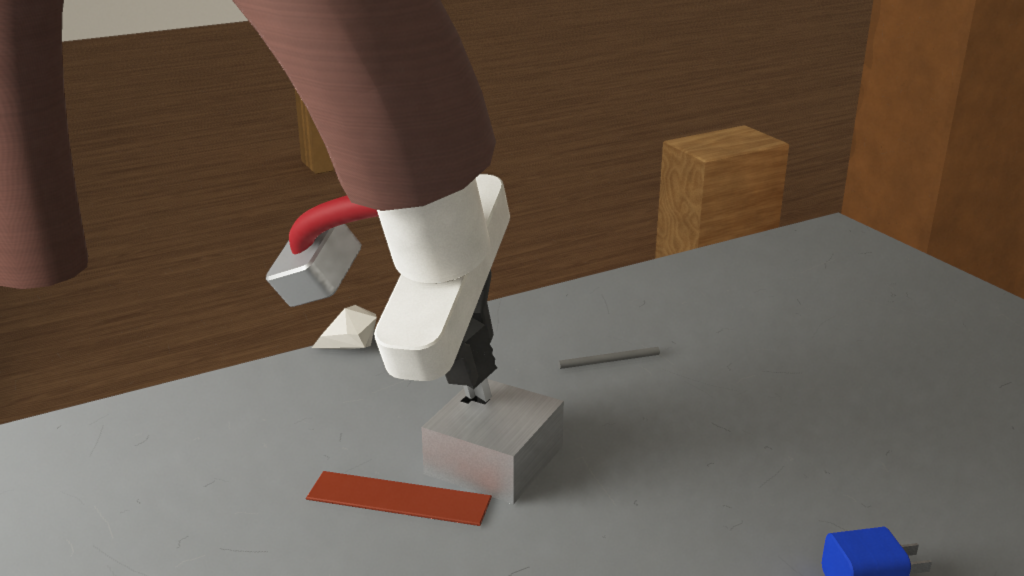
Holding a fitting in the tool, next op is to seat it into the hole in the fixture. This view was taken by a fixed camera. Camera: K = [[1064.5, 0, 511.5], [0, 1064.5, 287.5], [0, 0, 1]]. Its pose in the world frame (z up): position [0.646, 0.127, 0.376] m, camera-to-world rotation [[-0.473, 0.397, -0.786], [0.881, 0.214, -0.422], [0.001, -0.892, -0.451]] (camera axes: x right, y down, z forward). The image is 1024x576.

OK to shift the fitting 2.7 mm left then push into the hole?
No. Swing the fitting's upper end 10° right and 16° to the far side, pivoting on its leading end. Twist it 16° counterclockwise, as seen from its upper end. Then make that move, and push it straight in.

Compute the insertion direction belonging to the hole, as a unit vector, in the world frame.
[0.00, 0.00, -1.00]

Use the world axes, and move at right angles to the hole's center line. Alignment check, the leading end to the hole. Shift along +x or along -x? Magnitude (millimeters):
+x, 1.5 mm

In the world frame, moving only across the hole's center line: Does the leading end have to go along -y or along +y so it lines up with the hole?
-y

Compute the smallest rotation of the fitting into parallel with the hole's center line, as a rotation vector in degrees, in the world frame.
[0, -19, 0]
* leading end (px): [481, 394]
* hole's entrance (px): [476, 398]
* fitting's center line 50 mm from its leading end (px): [465, 336]
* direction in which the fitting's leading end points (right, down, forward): [0.16, 0.72, 0.68]
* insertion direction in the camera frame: [0.00, 0.89, 0.45]
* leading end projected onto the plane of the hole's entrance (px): [481, 398]
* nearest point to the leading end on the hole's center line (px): [476, 394]
